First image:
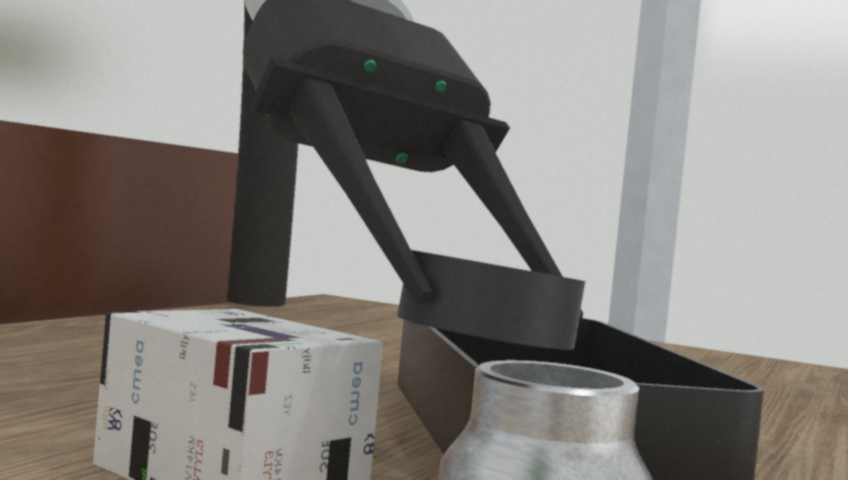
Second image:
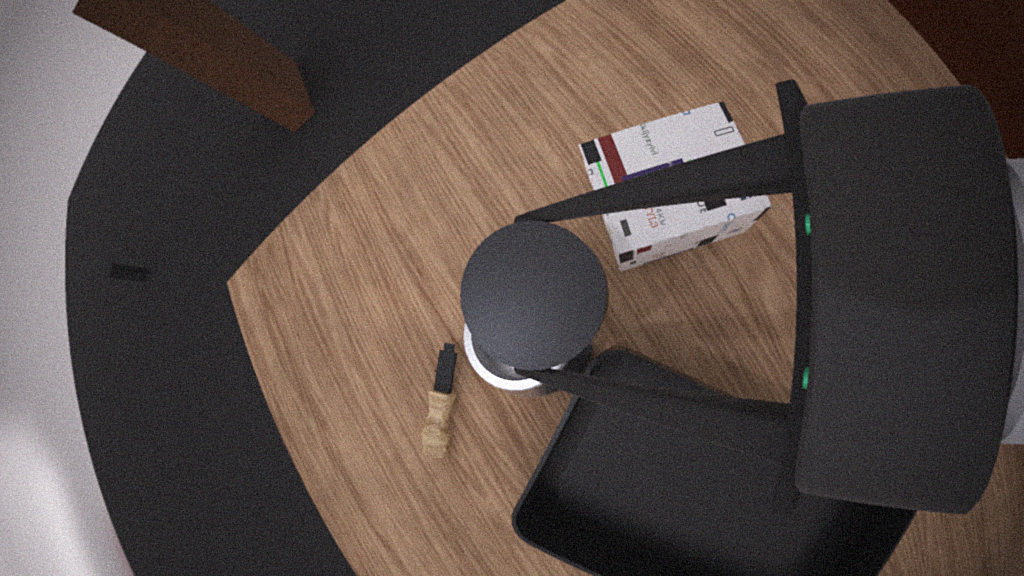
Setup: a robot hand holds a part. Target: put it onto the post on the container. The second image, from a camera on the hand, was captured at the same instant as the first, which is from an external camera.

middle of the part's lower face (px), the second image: (542, 294)

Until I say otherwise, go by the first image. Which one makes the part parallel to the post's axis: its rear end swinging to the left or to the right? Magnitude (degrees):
left, 4°

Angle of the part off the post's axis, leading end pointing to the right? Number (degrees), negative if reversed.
-4
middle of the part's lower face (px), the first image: (484, 332)
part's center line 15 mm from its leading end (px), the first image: (492, 287)
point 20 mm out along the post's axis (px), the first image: (562, 314)
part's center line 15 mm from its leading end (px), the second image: (534, 295)
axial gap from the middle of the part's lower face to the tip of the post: 11.4 mm
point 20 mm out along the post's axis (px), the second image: (500, 336)
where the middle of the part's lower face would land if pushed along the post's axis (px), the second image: (547, 296)
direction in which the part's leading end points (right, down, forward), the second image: [0.28, 0.00, 0.96]
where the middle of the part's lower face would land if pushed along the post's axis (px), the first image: (481, 366)

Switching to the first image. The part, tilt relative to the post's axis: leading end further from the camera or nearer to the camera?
nearer

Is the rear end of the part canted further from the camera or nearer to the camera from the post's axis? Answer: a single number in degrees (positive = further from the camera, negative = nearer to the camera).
4

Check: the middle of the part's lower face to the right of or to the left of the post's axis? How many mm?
left, 25.0 mm
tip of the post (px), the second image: (513, 336)
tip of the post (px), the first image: (556, 375)

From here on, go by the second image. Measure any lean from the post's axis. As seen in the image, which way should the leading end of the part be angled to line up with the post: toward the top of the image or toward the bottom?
bottom

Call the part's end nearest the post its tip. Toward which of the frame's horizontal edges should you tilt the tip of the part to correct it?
Toward the bottom edge

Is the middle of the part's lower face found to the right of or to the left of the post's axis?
right

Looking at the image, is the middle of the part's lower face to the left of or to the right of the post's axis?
right
